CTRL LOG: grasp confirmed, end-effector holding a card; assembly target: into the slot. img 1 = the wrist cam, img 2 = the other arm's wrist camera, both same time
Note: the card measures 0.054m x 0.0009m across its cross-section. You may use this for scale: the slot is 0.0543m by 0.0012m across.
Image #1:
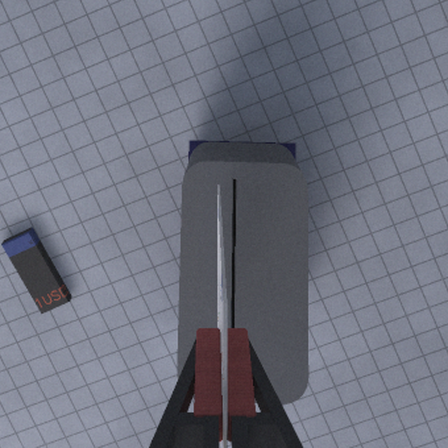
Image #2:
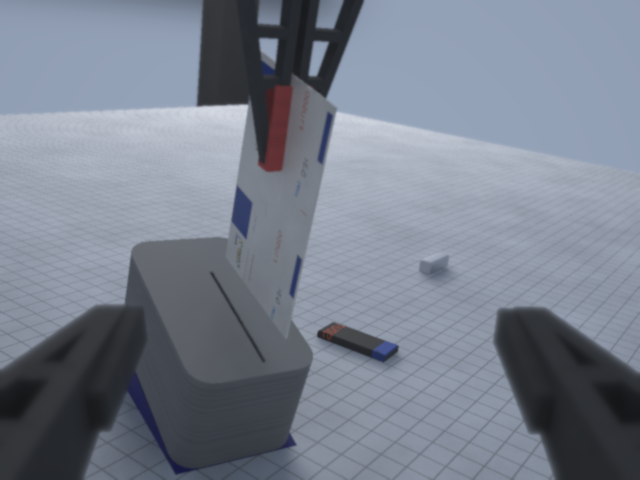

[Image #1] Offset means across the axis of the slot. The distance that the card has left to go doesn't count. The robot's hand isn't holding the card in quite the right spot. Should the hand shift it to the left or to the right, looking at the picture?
It should shift it to the right.
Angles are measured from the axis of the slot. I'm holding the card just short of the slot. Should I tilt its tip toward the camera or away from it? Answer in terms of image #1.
Away from the camera.
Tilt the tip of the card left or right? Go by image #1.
Right
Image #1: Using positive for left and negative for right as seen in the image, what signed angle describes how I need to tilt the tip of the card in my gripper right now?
-2°
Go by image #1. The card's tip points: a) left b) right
a
